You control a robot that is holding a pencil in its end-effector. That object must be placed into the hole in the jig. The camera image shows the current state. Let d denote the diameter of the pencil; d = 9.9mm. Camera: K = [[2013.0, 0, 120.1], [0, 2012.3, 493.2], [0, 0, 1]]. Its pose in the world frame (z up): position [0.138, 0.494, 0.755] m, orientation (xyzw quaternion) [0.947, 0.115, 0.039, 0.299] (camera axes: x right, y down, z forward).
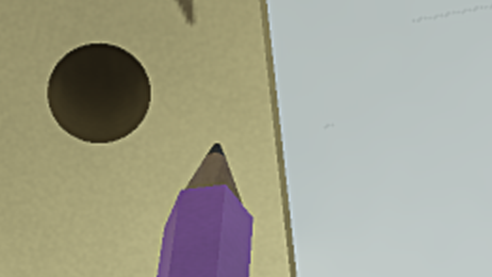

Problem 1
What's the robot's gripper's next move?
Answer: Tilt the pencil's tail end 4.6° right and 4.6° to the near side, pivoting on its leading end. Move the pencil 14.0 mm left and 3.6 mm to the near side. Then slide it straight in.
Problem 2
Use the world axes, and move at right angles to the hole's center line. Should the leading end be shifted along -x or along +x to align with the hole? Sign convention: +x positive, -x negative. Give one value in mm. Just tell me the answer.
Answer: -14.5
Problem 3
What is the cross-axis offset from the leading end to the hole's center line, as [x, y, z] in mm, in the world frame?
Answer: [-14.5, -0.3, -0.5]
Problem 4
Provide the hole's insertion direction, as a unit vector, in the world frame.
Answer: [0.04, -0.09, -1.00]
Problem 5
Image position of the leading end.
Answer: (217, 146)
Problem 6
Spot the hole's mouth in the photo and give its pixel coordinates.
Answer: (99, 93)
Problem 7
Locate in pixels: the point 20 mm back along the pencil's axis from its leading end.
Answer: (208, 222)
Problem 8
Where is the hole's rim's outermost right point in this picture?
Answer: (151, 92)
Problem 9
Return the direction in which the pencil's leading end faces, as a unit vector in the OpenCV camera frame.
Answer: [0.09, -0.56, 0.82]
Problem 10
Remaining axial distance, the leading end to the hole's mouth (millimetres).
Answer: 9.8 mm
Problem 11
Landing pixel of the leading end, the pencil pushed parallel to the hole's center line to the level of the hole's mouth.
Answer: (214, 119)
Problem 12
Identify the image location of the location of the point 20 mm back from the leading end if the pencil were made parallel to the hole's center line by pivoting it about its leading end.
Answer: (223, 209)
